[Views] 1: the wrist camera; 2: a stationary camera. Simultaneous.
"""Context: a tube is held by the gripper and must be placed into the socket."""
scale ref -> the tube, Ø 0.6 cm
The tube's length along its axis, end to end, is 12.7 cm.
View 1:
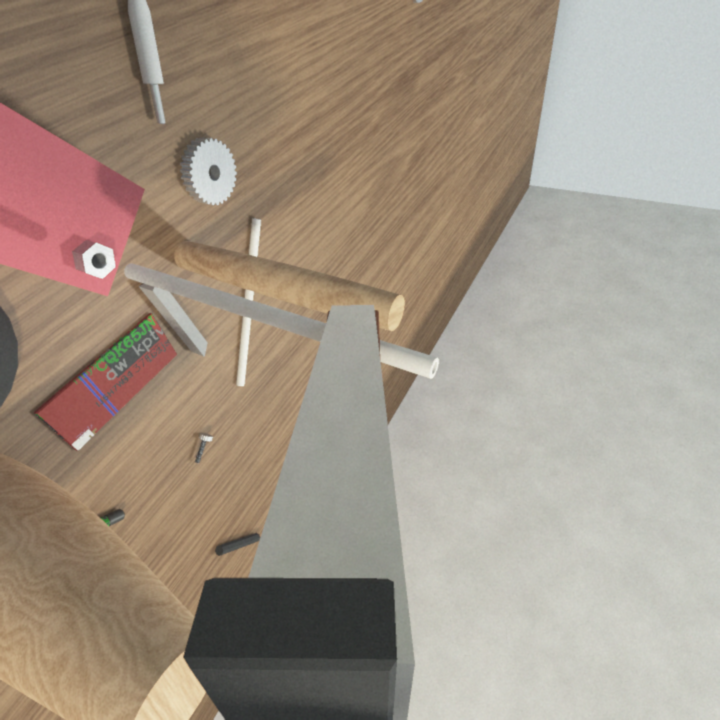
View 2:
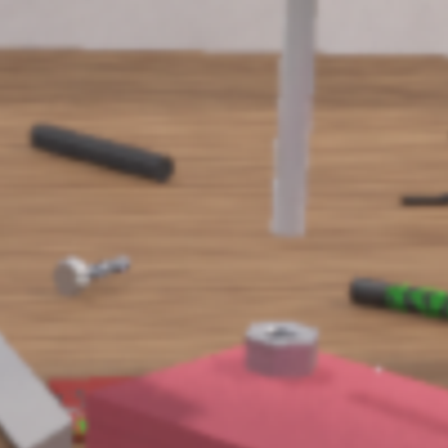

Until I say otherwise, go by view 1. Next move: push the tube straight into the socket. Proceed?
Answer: Yes. It's lined up and straight, so slide it straight in.
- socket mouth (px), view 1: [99, 261]
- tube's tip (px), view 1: [131, 271]
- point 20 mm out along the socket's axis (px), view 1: [131, 271]
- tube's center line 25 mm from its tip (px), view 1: [176, 285]
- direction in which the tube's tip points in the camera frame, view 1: [-0.87, -0.29, 0.41]
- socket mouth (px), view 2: [282, 333]
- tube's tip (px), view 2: [287, 231]
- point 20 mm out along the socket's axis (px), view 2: [287, 230]
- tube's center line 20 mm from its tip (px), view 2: [293, 126]
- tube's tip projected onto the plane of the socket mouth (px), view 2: [282, 333]
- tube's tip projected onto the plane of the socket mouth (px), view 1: [99, 260]
